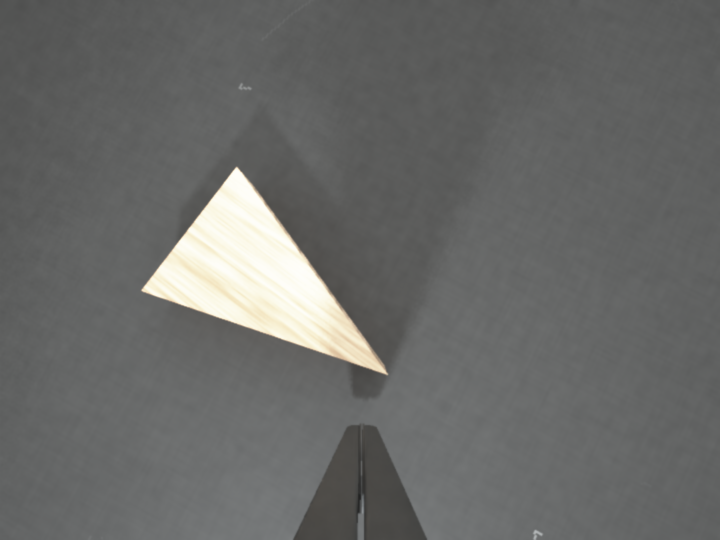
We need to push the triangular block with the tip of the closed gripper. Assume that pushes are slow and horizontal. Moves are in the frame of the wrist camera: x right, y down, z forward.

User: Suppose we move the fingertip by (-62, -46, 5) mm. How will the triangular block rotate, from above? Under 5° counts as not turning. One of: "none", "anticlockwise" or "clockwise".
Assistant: clockwise
